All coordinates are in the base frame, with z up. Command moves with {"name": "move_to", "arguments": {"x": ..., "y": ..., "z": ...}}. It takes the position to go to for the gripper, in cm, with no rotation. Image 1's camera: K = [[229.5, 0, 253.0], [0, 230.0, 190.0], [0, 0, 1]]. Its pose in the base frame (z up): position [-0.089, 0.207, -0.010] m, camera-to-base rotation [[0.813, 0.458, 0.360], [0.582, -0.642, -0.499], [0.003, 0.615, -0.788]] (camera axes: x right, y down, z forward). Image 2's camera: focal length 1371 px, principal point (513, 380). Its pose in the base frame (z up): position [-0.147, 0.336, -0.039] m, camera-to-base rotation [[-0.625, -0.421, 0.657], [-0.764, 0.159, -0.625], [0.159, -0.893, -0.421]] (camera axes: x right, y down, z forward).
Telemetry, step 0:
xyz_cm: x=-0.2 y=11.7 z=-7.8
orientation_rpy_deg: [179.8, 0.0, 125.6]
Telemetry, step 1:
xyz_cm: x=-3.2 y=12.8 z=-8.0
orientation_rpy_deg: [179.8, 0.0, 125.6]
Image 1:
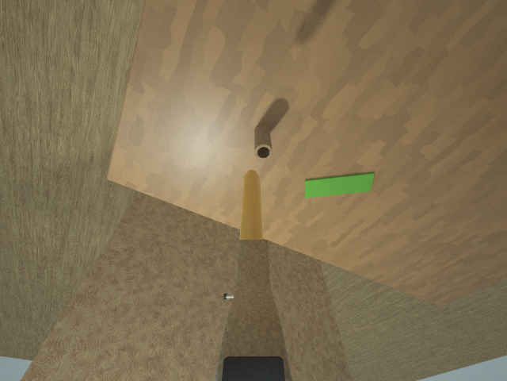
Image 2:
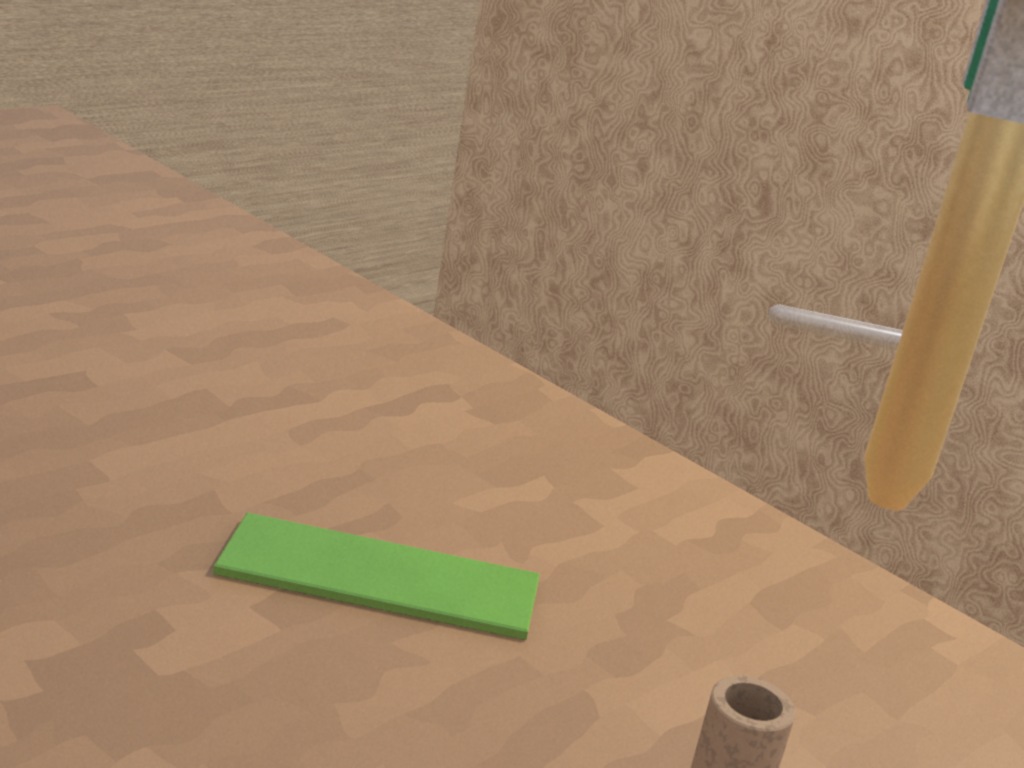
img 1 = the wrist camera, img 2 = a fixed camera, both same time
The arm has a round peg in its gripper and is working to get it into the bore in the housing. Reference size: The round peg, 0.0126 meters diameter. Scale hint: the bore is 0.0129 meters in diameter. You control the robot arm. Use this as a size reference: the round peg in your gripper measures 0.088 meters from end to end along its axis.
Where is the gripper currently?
x=-3.2 y=12.8 z=-8.0
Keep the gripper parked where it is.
{"name": "move_to", "arguments": {"x": -3.2, "y": 12.8, "z": -8.0}}
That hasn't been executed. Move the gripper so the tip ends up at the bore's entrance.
{"name": "move_to", "arguments": {"x": -1.3, "y": 12.1, "z": -14.4}}
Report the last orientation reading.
[179.8, 0.0, 125.6]
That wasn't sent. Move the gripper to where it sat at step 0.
{"name": "move_to", "arguments": {"x": -0.2, "y": 11.7, "z": -7.8}}
